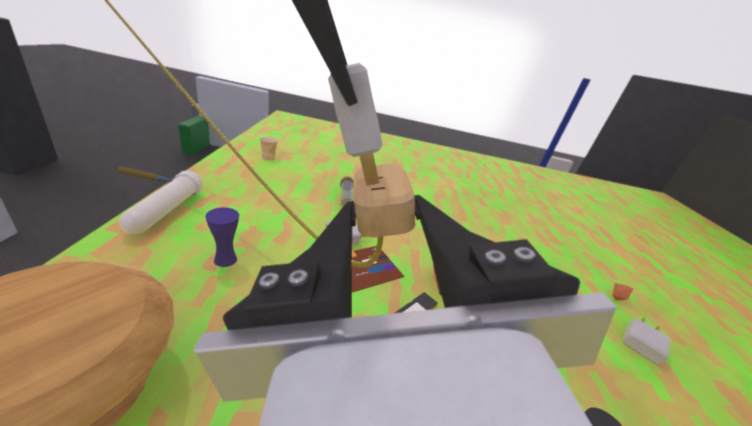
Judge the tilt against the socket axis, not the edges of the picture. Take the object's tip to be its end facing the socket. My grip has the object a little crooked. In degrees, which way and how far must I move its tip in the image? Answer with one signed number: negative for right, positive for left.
6°
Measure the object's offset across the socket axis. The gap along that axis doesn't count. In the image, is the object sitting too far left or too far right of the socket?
Left
